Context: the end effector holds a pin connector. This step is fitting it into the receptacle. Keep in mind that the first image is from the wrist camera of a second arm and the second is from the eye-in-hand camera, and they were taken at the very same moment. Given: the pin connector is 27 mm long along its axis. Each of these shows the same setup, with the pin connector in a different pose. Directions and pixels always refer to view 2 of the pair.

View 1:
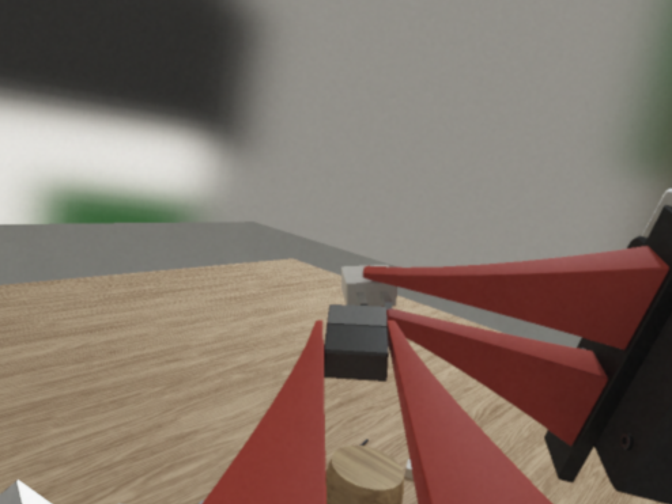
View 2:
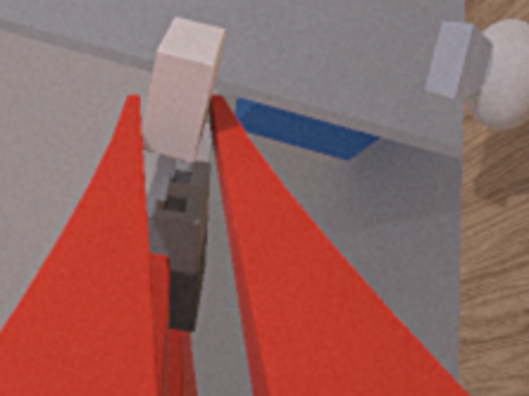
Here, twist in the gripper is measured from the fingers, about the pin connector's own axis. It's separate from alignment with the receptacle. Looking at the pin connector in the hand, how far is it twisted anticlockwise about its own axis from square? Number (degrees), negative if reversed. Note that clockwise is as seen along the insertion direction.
-13
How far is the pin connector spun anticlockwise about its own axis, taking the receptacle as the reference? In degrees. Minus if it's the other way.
-2
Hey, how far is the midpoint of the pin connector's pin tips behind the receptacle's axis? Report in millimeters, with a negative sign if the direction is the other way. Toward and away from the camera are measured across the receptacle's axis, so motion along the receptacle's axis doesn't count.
-5.7
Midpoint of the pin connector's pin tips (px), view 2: (162, 184)

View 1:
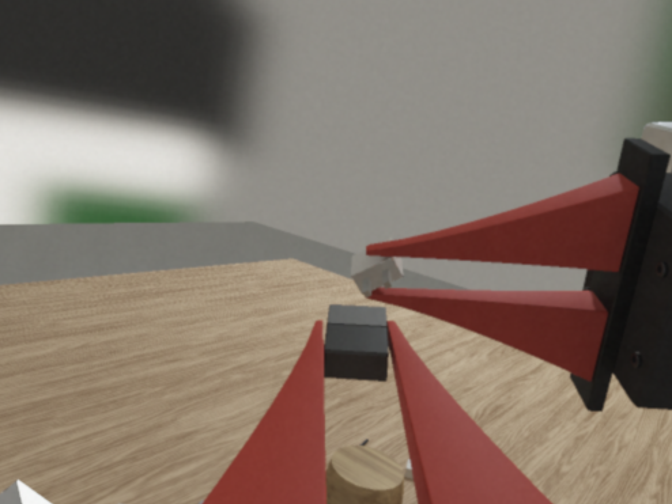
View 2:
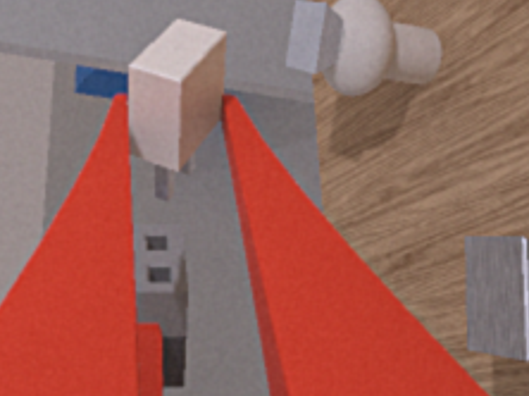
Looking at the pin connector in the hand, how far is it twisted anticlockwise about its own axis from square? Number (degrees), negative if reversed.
-30
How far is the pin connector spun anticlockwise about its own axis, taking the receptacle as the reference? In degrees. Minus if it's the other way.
-30
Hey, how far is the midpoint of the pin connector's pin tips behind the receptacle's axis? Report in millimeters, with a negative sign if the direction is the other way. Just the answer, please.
-6.4
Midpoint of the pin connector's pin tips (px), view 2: (175, 182)
